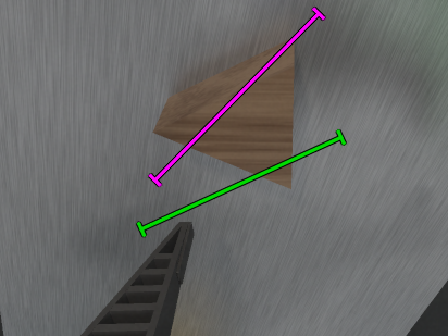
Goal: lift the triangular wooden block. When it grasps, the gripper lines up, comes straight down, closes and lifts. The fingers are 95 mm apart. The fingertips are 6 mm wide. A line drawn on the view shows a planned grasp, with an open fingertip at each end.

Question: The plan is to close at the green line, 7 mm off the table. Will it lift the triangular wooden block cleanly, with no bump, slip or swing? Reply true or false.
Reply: false
